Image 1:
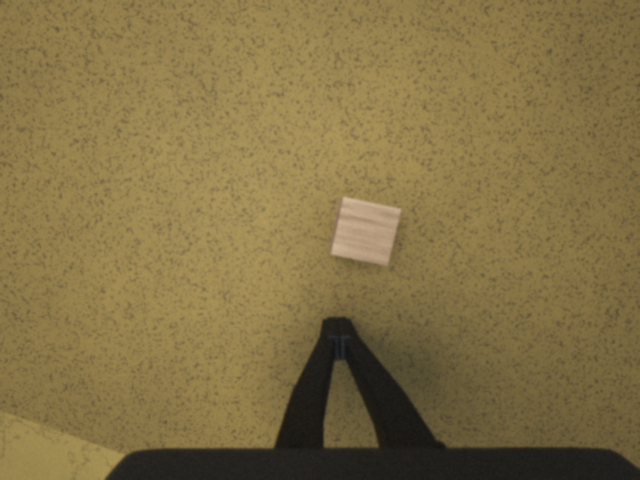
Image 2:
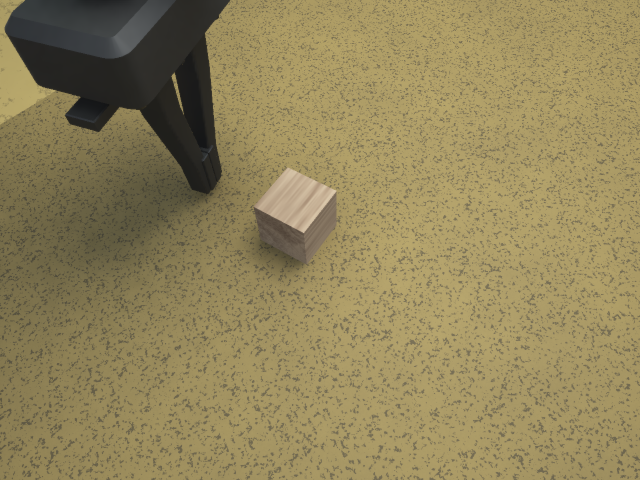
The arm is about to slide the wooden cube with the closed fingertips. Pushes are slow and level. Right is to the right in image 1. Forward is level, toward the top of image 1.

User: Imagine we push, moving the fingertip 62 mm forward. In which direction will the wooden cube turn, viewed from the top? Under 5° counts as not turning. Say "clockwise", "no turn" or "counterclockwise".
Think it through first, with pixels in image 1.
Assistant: The push goes from [336, 327] to [337, 239].
In image 1, it goes mostly up.
The center of mass is at [360, 230].
The push's line passes left of the center of mass.
Pushing up, left of the center of mass, turns it clockwise.
Answer: clockwise

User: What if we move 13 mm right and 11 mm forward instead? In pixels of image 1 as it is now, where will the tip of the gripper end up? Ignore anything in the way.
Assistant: [355, 312]
